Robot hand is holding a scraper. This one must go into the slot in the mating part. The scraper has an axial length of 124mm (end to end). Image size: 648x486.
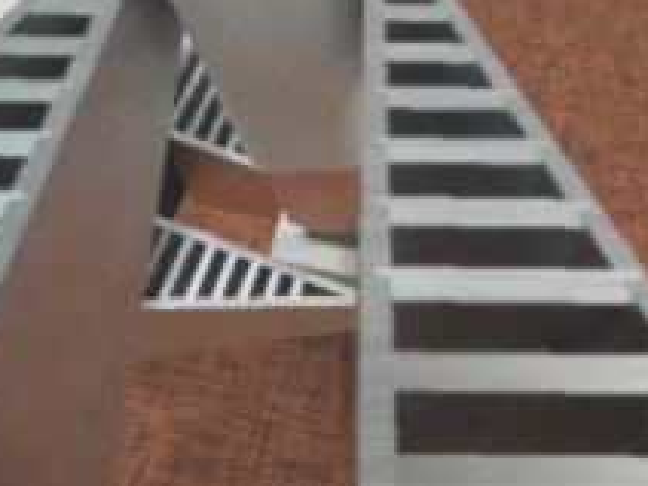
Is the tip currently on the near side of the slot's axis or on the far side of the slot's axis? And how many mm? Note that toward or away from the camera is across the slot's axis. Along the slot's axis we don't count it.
0.5 mm to the far side
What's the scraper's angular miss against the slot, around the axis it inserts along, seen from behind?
11 degrees counterclockwise
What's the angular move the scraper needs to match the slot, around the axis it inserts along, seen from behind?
11 degrees clockwise
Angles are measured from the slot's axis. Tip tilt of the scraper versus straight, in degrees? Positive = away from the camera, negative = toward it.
+4°
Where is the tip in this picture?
[339, 229]
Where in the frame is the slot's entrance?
[351, 236]
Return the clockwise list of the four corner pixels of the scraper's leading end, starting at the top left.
[315, 227], [364, 226], [364, 232], [314, 232]
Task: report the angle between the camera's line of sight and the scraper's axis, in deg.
17
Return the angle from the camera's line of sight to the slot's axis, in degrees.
20
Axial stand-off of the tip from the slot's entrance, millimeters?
2.4 mm
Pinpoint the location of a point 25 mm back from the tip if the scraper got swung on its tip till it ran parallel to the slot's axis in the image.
[336, 174]
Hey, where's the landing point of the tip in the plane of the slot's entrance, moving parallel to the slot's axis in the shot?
[339, 234]
